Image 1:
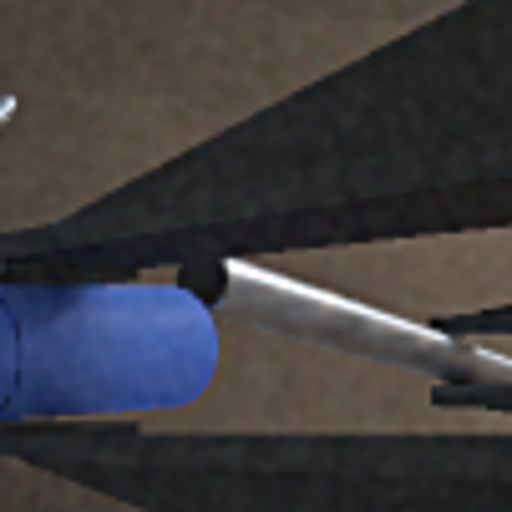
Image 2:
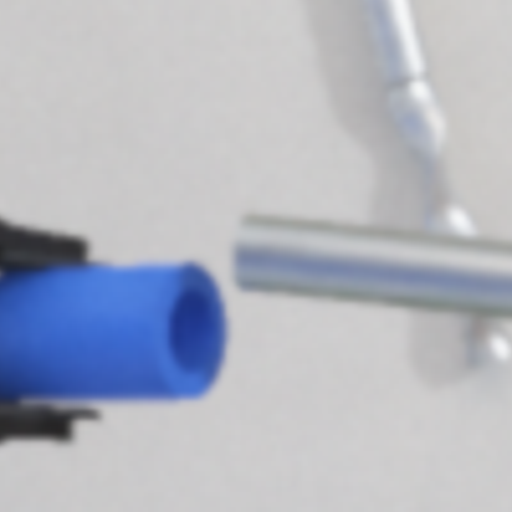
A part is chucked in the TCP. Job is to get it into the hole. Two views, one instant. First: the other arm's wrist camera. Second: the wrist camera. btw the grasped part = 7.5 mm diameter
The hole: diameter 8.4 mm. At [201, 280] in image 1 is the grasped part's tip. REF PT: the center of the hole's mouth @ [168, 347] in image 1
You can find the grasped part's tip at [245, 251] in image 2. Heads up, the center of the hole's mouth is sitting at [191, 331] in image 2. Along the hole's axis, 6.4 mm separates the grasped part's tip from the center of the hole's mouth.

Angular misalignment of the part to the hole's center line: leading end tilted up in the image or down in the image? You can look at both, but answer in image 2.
Up
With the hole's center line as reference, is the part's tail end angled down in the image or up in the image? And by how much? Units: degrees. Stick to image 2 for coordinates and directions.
7 deg down
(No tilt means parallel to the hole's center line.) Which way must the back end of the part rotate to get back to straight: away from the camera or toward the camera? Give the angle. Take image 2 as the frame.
Toward the camera, 12°
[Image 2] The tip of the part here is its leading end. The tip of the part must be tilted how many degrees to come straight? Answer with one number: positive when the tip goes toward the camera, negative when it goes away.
-12°
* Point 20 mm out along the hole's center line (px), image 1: [269, 344]
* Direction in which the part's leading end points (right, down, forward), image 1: [-0.51, -0.05, -0.86]
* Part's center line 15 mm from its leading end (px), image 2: [384, 266]
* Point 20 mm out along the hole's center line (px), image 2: [358, 326]
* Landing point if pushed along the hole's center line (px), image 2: [194, 254]
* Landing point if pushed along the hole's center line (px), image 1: [166, 279]
